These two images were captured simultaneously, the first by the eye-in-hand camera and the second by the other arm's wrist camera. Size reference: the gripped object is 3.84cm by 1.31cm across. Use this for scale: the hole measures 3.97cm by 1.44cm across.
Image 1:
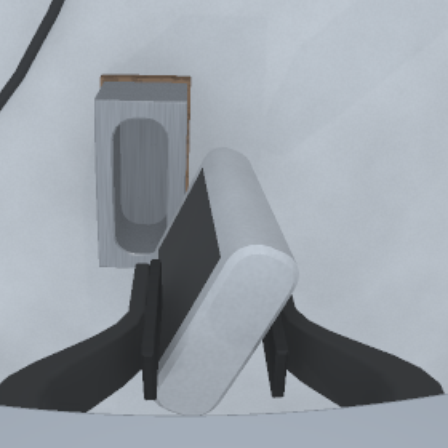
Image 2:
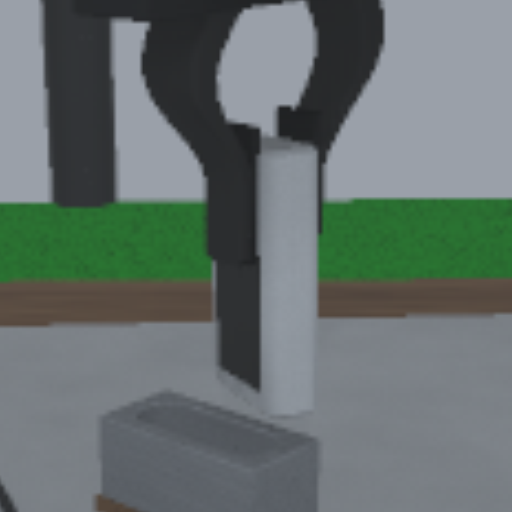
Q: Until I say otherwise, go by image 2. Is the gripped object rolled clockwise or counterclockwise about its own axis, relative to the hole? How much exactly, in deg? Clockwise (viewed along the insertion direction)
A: Clockwise, 25 degrees

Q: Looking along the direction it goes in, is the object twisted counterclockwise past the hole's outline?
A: No.

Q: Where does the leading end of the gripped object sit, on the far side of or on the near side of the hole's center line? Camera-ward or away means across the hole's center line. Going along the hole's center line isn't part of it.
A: Far side

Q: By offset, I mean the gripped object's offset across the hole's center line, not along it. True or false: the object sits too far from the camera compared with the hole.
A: True

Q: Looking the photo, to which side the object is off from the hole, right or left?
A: Right

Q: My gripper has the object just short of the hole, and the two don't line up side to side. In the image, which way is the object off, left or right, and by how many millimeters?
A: Right, 13.9 mm

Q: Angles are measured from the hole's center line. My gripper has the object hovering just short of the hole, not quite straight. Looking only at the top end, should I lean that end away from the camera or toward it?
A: Toward the camera.

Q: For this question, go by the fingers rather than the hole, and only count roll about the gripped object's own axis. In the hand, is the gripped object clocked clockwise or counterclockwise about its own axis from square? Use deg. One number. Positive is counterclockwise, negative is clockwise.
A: -27
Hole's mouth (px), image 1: (140, 190)
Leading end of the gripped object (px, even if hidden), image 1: (202, 212)
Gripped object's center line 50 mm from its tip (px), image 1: (218, 311)
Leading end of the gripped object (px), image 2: (264, 395)
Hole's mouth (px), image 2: (206, 426)
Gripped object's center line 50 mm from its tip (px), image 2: (261, 187)
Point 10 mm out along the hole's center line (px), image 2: (206, 387)
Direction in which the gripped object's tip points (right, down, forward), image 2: [0.04, 0.93, 0.37]
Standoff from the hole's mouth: 4.3 mm
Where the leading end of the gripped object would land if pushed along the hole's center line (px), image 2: (264, 411)
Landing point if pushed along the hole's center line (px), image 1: (201, 205)
